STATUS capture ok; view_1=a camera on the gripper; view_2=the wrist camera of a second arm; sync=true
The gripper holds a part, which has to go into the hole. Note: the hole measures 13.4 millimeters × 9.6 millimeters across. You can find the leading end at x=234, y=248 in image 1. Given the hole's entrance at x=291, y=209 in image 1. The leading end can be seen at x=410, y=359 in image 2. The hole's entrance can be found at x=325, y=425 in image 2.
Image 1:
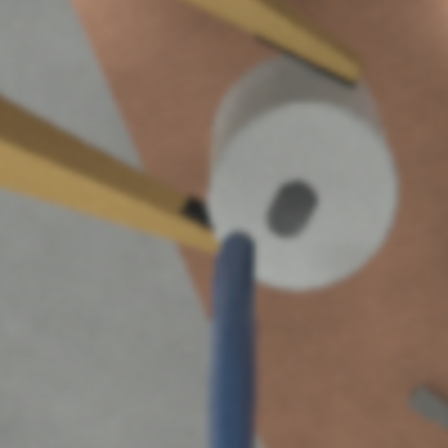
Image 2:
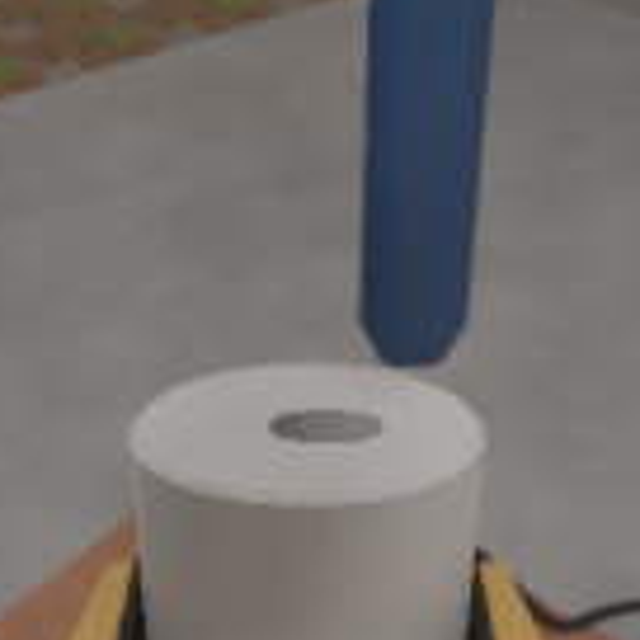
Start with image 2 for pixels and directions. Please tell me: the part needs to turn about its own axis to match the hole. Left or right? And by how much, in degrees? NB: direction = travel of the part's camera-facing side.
Left, 4°
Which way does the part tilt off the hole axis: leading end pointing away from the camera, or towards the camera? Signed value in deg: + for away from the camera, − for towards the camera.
0
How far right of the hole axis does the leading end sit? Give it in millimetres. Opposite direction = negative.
+9.0
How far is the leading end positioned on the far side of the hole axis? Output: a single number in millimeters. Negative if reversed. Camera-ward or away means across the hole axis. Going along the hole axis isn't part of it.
-9.5
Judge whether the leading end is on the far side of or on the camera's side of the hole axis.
Camera's side
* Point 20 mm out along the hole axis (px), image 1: x=295, y=247
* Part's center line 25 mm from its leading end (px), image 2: x=426, y=95
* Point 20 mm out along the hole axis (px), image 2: x=328, y=251
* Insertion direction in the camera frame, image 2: [0.01, 0.86, 0.51]
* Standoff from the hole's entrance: 11.4 mm
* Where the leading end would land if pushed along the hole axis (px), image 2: x=405, y=460
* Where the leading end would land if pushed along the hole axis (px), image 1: x=234, y=226
